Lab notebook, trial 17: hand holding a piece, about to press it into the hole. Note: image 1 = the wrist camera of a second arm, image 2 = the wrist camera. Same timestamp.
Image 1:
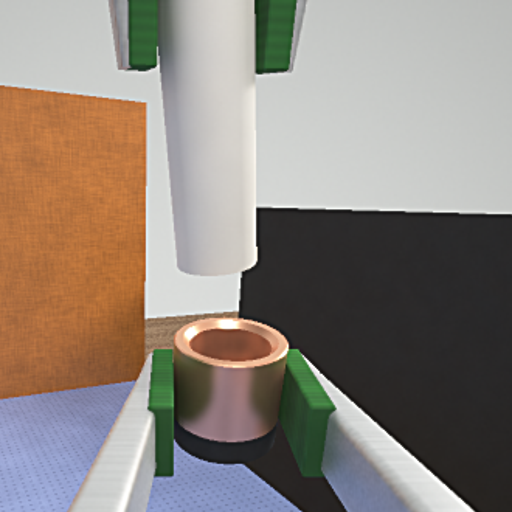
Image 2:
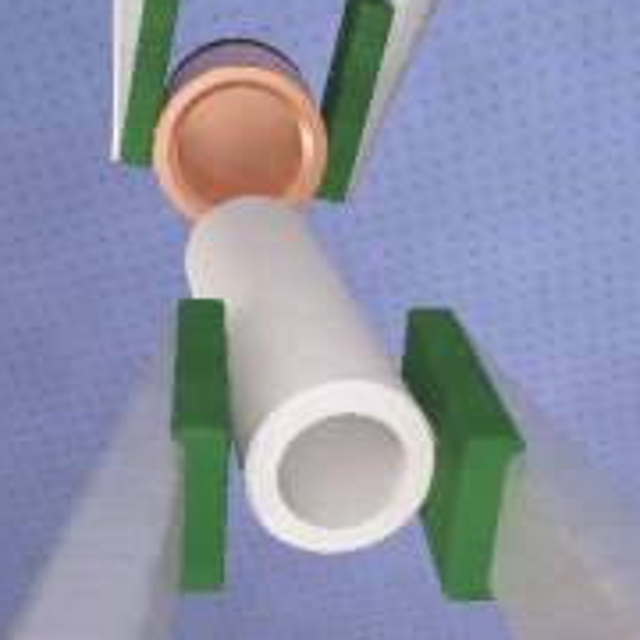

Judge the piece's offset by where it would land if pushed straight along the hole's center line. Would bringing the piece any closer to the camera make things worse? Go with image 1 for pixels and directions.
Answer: No
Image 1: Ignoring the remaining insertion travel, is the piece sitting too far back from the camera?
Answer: Yes.
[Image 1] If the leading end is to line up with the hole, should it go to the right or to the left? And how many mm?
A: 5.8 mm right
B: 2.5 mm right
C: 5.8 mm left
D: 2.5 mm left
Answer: A
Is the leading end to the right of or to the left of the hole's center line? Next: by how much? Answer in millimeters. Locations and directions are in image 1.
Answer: 5.8 mm left
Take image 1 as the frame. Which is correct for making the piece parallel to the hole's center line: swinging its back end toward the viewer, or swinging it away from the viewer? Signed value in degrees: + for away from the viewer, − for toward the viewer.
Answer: 1
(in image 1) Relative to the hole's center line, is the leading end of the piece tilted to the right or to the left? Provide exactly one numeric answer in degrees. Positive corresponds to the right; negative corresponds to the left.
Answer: 6
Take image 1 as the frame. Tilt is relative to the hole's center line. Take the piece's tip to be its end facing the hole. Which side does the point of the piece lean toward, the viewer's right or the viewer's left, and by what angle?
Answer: The viewer's right, 6°
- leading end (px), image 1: [216, 262]
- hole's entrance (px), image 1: [230, 339]
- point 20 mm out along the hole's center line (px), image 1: [236, 272]
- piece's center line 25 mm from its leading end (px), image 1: [212, 173]
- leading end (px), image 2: [250, 259]
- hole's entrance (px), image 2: [240, 153]
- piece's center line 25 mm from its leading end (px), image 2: [273, 311]
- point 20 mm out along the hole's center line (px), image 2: [243, 181]
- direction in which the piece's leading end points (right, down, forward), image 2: [-0.11, -0.41, 0.90]
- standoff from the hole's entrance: 18.5 mm
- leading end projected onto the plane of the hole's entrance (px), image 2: [247, 228]
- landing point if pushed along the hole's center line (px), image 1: [212, 319]
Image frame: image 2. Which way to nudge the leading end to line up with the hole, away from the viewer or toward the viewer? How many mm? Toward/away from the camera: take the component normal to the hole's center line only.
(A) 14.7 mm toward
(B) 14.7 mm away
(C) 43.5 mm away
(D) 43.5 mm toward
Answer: A
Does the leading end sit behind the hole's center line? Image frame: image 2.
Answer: yes
